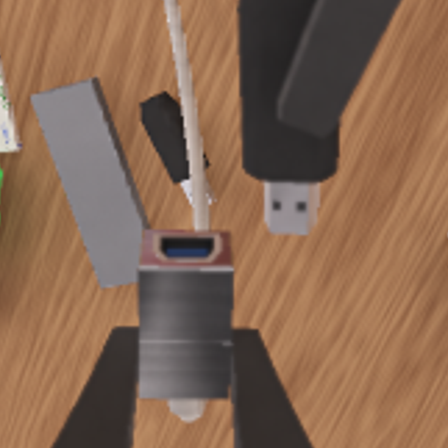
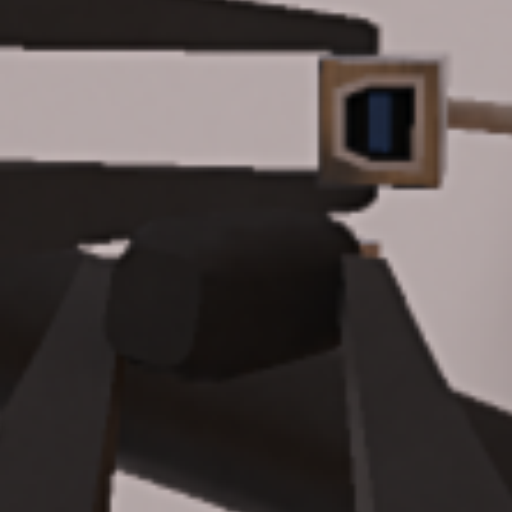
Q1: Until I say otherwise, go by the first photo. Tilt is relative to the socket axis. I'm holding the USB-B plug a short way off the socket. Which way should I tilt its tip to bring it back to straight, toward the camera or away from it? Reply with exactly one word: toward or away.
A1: toward
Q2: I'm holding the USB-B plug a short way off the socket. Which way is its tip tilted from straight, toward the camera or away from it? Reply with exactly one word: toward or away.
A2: away
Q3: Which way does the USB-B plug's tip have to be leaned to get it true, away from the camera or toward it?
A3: Toward
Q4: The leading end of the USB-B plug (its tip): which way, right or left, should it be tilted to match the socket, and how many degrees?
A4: Left, 3°
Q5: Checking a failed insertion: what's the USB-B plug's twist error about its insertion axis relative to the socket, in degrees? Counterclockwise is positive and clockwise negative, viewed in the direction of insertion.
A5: -8°
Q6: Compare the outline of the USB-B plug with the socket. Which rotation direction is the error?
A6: Clockwise
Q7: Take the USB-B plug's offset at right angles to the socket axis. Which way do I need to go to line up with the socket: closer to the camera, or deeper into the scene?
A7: Deeper into the scene.
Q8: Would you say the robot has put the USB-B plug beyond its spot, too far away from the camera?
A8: No
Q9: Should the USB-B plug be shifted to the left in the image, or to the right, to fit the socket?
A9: It should be shifted to the left.
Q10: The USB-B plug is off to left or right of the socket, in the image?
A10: Right
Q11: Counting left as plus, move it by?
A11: 15.9 mm
